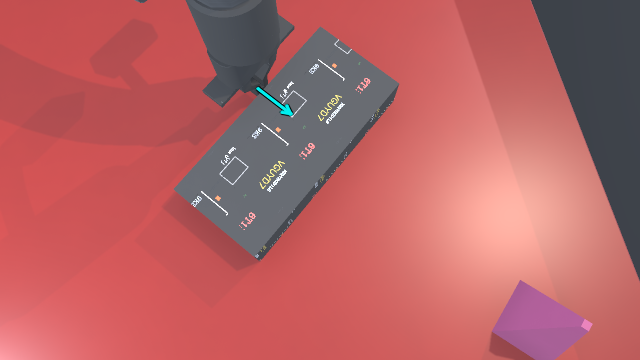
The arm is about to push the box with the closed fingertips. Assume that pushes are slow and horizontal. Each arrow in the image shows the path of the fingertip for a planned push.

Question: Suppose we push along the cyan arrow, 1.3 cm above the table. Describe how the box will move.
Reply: It slides, and turns clockwise by about 10° (seen from above).
